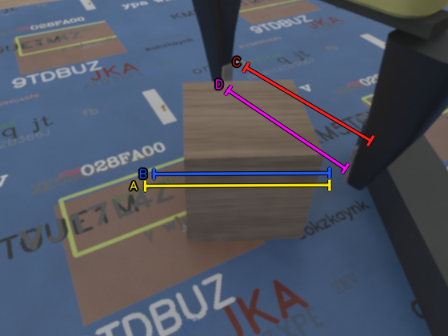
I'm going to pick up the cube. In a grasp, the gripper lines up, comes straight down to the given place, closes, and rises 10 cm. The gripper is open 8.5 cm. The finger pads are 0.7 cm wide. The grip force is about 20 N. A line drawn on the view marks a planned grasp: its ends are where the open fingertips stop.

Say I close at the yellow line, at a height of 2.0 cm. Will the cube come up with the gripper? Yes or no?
Yes
